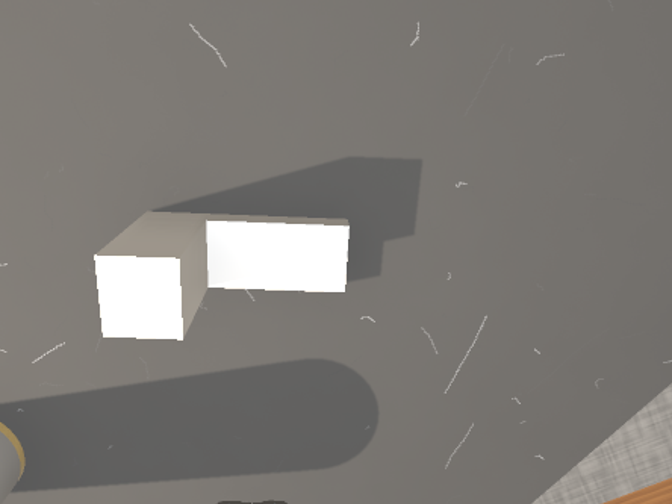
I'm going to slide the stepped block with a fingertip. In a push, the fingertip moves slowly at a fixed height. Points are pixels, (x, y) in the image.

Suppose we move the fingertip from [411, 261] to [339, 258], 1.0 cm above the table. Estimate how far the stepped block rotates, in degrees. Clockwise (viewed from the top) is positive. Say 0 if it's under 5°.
0

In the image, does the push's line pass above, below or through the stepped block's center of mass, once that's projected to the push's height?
Through it

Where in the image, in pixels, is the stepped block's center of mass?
[198, 263]

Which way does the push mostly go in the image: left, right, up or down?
left
